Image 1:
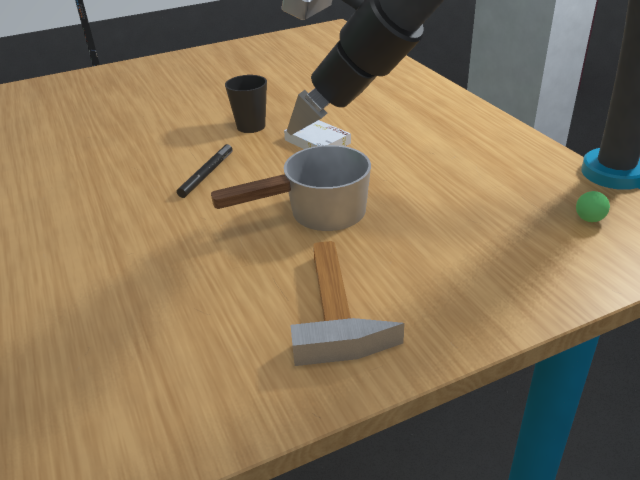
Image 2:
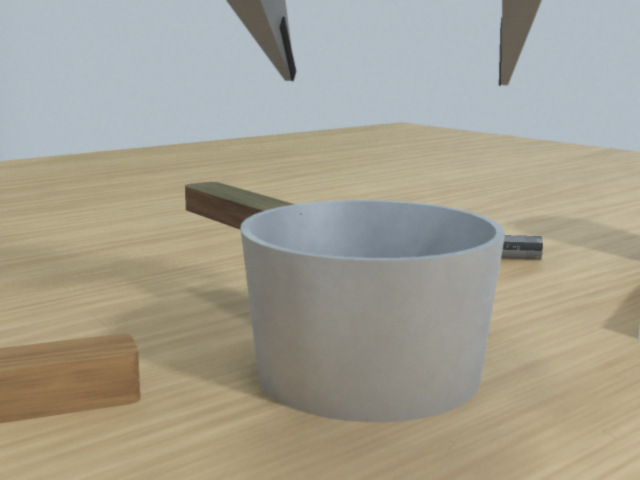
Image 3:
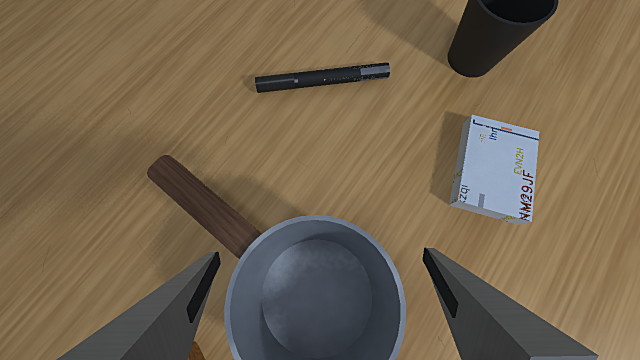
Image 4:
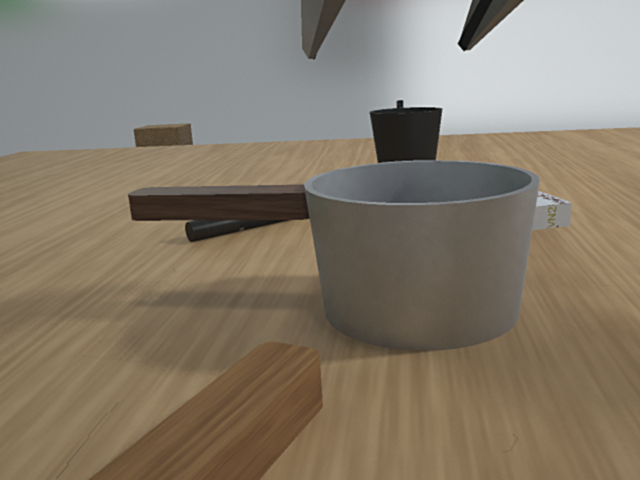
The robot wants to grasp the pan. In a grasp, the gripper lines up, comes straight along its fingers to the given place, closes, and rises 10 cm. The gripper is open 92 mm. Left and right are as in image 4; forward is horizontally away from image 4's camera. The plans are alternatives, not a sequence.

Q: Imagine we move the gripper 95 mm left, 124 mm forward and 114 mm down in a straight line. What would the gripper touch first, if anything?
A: Nothing

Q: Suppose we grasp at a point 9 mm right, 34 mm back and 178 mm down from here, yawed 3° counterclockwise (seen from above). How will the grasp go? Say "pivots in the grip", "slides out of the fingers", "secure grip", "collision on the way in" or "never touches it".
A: collision on the way in

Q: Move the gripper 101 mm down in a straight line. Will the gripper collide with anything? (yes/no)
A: yes
